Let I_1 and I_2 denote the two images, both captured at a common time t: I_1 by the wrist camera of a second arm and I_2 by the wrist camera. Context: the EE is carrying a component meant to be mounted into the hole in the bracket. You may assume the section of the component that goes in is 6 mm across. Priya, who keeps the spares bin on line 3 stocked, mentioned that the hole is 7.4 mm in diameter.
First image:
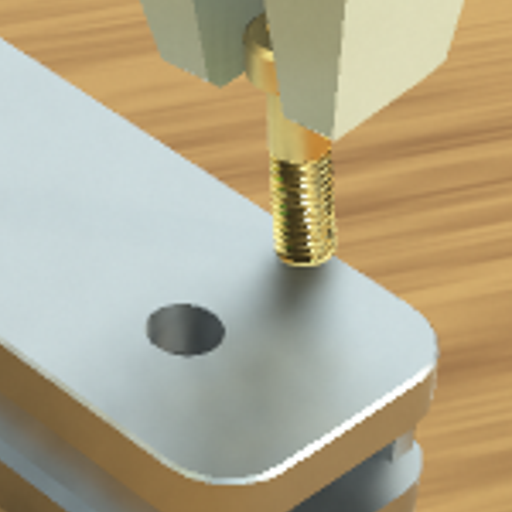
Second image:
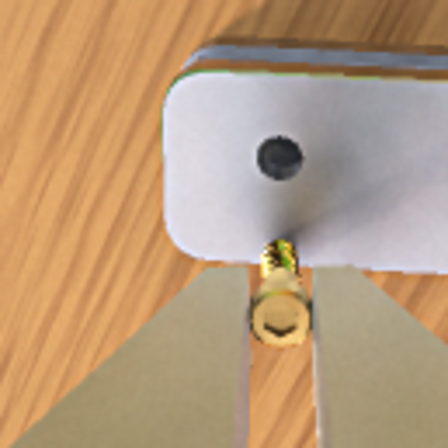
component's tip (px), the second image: (280, 255)
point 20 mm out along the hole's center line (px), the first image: (199, 157)
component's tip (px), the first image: (305, 249)
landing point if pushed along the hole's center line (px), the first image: (304, 253)
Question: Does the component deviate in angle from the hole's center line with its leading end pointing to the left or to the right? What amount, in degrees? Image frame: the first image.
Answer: 8° right
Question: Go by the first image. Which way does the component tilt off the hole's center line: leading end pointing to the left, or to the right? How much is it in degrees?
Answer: 8° right
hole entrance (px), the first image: (184, 329)
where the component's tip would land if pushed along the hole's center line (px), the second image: (280, 254)
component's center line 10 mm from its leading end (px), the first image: (301, 164)
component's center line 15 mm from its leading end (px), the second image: (280, 292)
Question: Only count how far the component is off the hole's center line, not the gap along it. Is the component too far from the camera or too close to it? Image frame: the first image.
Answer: Too far from the camera, by 13 mm.
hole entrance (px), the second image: (279, 158)
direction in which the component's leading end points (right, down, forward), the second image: [-0.02, -0.29, 0.96]
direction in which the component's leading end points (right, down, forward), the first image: [0.08, 0.77, 0.63]
